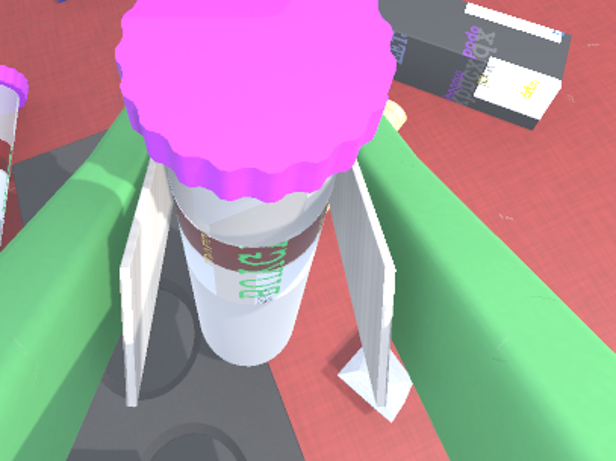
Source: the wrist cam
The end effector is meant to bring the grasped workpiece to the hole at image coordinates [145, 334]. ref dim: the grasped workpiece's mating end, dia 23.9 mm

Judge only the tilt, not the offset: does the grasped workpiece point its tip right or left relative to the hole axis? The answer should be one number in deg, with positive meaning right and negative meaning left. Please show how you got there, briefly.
Tip at (247, 312)
50 mm back along its center line: (249, 248)
If it were straight, that would be at (235, 250)
The difference has a component of 13.2 px right
At about 5.23 px/mm, that's 13.2 / 5.23 = 2.5 mm
Its upper end leans asin(2.5 / 50) = 3° that way, so its tip points left
So: -3

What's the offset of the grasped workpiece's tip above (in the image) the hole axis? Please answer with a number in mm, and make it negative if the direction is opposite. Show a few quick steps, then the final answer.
Tip at (247, 312), hole at (145, 334)
Gap along the axis ≈ 9.7 mm
Pushed straight in, it lands at (248, 321)
Its miss has a component of 12.1 px toward the top of the picture
Scale that way ≈ 4.2 px/mm
Offset = 12.1 / 4.2 = 2.9 mm
So: 2.9

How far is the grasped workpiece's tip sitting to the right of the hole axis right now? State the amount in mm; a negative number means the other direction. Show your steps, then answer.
Tip at (247, 312), hole at (145, 334)
Gap along the axis ≈ 9.7 mm
Pushed straight in, it lands at (248, 321)
Its miss has a component of 102.6 px right
Scale that way ≈ 3.79 px/mm
Offset = 102.6 / 3.79 = 27.1 mm
So: 27.1

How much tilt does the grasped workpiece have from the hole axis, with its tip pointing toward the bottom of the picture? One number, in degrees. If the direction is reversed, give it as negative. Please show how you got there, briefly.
Tip at (247, 312)
50 mm back along its center line: (249, 248)
If it were straight, that would be at (235, 250)
The difference has a component of 0.9 px toward the top of the picture
At about 5.37 px/mm, that's 0.9 / 5.37 = 0.2 mm
Its upper end leans asin(0.2 / 50) = 0° that way
So: 0
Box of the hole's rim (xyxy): [97, 284, 193, 390]
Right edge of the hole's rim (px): (193, 334)
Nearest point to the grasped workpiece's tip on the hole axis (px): (139, 326)
